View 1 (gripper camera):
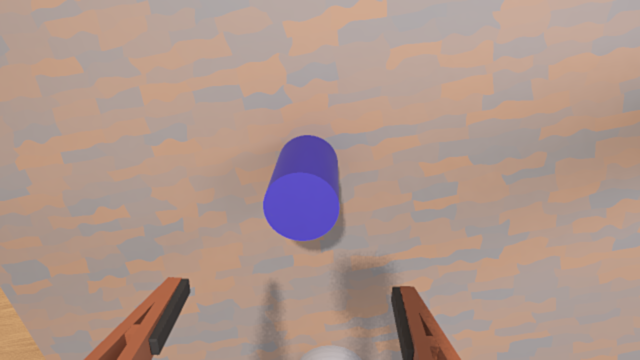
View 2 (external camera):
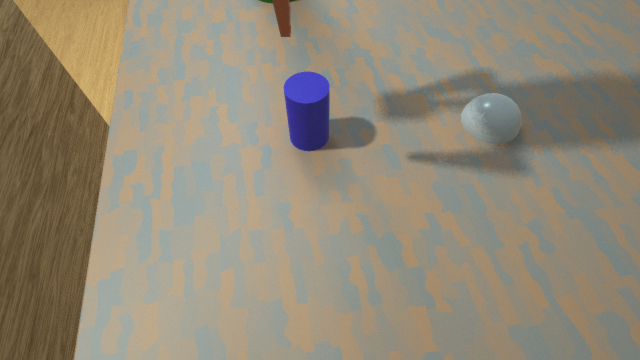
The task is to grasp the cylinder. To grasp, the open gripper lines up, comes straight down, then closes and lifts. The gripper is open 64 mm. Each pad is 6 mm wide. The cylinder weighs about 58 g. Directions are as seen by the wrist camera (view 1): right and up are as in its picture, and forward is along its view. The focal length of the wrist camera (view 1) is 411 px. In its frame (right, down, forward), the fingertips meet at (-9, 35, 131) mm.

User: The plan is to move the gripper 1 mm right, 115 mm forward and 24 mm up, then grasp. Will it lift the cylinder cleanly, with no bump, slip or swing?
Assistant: No

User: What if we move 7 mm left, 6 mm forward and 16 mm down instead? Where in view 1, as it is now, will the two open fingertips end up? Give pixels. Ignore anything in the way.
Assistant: (176, 327) and (367, 334)

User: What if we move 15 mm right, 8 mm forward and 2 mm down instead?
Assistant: (241, 284) and (431, 291)

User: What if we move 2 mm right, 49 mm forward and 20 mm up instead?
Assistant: (229, 210) and (375, 215)
